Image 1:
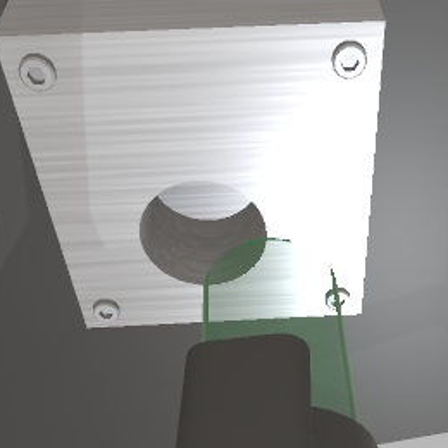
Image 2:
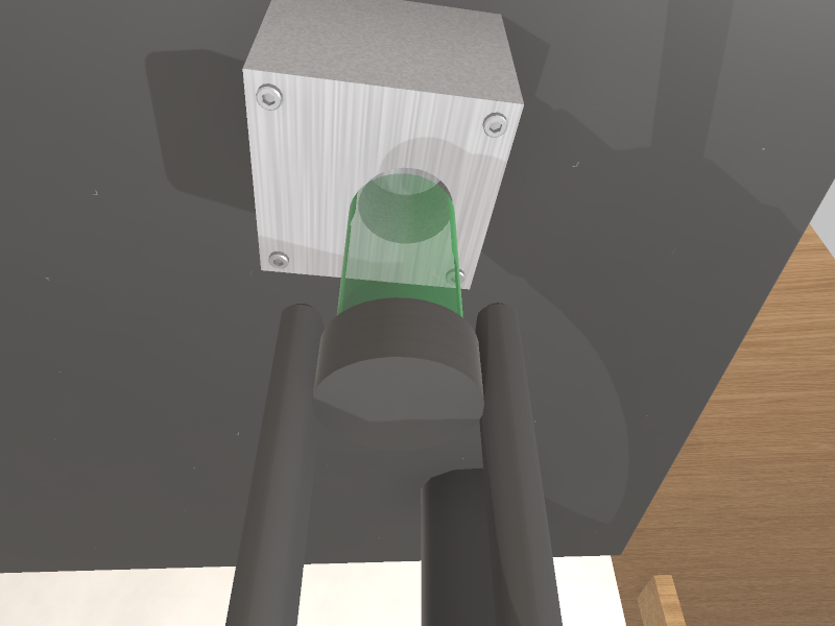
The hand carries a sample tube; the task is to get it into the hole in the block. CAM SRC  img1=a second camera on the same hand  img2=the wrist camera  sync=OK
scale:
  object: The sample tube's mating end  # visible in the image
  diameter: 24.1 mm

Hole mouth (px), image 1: (203, 236)
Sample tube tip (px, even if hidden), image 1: (270, 288)
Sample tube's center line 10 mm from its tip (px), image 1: (272, 327)
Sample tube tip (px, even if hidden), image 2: (402, 215)
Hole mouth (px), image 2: (405, 208)
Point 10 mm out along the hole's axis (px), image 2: (405, 232)
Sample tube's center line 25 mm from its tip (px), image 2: (400, 295)
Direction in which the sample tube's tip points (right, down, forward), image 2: [-0.01, -0.75, 0.66]
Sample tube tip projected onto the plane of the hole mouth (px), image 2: (403, 167)
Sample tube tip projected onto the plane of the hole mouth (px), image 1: (266, 224)

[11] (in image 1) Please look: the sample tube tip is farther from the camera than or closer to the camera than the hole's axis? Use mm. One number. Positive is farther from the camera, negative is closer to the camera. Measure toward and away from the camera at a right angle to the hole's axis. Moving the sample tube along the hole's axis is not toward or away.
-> -2.9

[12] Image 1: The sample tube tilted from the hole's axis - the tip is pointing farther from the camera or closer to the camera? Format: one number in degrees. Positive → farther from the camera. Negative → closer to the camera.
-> 0

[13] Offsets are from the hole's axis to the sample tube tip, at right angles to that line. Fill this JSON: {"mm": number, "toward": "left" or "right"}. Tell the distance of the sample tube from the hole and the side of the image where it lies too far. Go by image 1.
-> {"mm": 12.4, "toward": "right"}

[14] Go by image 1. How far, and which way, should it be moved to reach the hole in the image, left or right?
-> 12.4 mm left

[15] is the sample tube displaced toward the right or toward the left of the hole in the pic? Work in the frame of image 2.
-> toward the left

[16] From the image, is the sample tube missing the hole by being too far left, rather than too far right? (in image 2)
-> Yes
